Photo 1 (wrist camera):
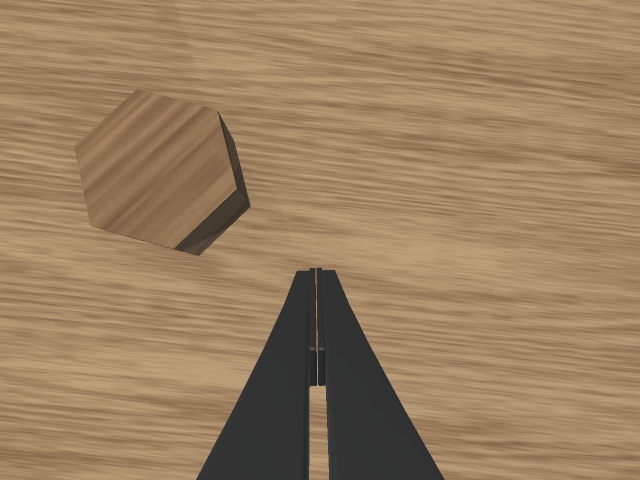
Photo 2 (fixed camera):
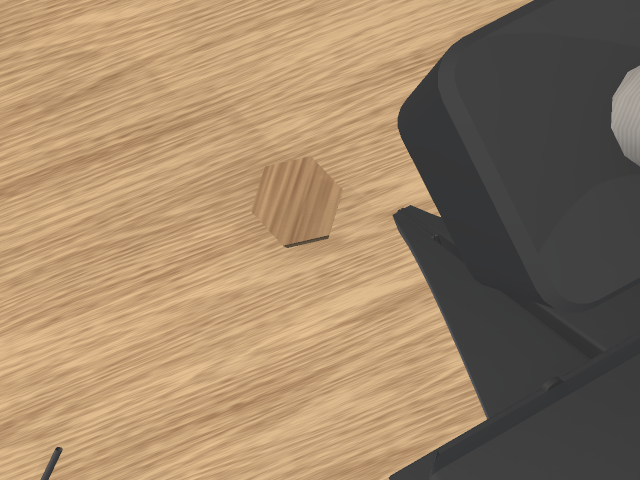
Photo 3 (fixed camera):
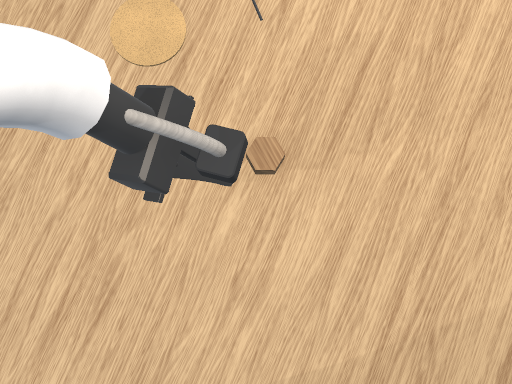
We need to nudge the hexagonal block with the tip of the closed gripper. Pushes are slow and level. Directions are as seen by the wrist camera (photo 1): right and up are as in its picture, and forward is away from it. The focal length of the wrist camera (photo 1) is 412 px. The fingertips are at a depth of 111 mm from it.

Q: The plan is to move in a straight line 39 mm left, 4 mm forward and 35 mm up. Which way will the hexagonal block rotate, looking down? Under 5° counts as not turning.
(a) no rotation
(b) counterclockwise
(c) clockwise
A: b

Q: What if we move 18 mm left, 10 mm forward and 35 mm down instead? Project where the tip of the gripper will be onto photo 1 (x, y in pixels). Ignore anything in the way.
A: (256, 397)

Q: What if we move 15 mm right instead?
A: (372, 283)

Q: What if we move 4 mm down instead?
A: (316, 299)

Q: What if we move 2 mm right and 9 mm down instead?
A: (324, 317)
